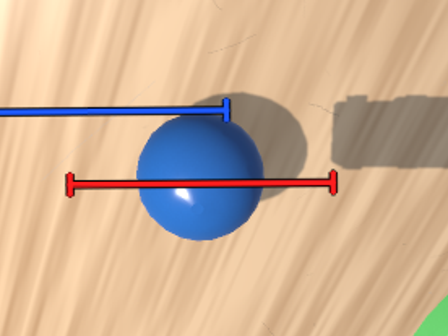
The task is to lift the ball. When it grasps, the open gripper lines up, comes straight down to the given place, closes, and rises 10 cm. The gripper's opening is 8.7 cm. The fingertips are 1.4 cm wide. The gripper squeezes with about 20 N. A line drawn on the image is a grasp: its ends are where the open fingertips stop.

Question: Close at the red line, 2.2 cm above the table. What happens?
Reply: It's held firmly, and lifts cleanly.
